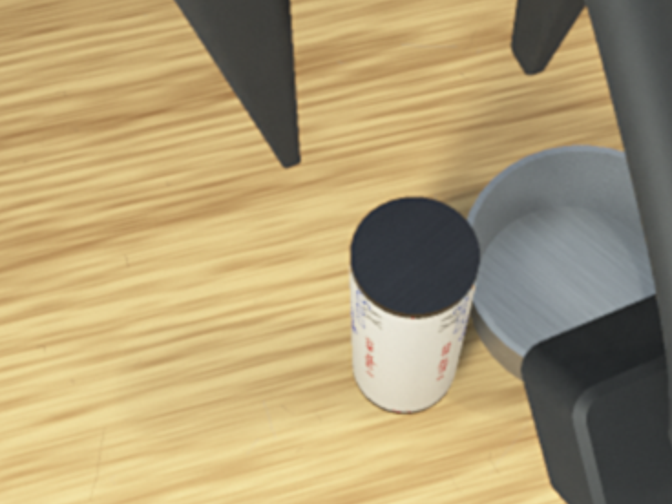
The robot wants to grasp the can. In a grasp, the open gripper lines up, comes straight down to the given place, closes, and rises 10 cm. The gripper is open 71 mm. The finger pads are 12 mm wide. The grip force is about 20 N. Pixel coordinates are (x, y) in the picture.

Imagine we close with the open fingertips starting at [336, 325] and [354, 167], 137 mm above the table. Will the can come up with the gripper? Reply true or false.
false
